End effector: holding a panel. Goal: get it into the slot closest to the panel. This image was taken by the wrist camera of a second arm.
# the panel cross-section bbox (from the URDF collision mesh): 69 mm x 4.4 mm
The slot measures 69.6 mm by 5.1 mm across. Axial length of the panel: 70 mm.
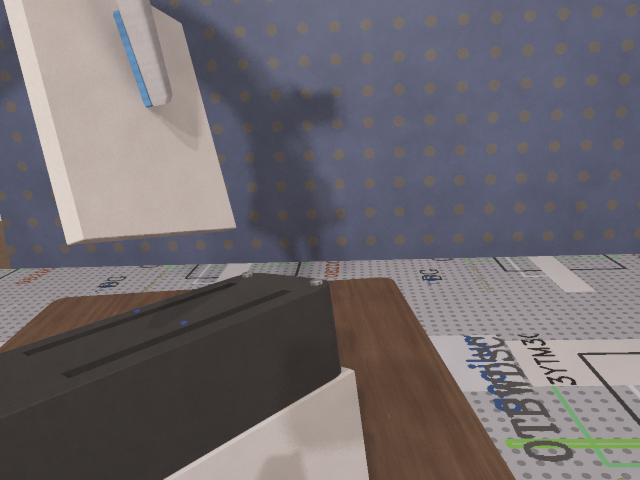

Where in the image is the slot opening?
(194, 326)

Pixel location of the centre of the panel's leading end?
(171, 234)

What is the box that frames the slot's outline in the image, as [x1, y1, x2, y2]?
[60, 289, 293, 378]

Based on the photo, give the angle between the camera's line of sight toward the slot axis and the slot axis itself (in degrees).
74

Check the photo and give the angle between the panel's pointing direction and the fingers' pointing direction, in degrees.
26

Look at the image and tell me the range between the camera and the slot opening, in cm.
15.1 cm

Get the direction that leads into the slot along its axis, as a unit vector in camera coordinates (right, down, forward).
[0.14, 0.98, 0.17]

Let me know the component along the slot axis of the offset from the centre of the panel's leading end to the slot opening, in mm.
25.8

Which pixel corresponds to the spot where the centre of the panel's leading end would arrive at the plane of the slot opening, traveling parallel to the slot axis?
(188, 326)

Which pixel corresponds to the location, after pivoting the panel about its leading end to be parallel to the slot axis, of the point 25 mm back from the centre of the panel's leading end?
(153, 140)

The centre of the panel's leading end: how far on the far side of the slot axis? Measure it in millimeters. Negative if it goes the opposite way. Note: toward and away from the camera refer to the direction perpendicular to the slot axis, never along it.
1.1

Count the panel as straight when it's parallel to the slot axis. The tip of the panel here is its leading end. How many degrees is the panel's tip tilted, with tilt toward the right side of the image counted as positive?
4°

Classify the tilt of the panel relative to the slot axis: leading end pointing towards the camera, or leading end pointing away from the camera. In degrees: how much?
13° towards

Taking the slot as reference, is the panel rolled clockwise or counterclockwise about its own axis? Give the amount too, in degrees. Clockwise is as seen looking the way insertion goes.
28° counterclockwise
